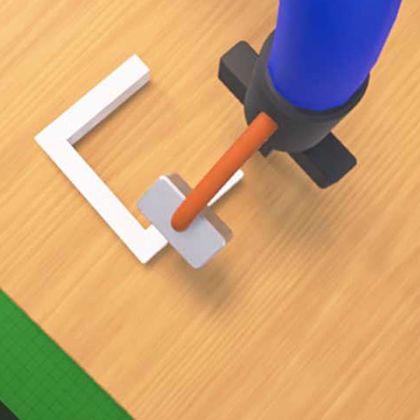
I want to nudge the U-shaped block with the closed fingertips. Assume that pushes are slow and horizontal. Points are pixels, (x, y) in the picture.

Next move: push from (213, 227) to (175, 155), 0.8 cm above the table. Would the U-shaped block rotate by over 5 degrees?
Yes.

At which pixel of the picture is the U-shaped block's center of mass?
(127, 169)

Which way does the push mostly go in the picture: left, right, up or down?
up
